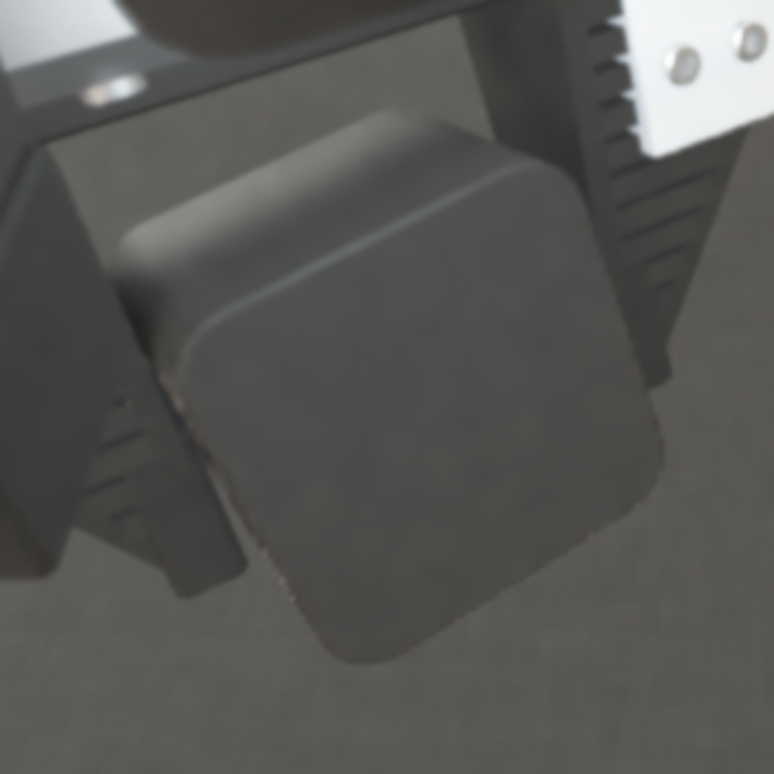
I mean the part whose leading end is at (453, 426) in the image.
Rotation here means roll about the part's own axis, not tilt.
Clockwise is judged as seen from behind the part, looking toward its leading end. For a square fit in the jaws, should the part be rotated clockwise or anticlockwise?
anticlockwise
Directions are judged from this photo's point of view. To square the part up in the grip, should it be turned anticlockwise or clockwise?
clockwise
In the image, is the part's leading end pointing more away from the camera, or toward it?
toward
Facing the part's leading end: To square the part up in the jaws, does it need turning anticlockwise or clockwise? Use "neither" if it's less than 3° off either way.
clockwise
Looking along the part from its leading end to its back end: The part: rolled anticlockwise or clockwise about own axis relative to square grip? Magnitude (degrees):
anticlockwise, 6°
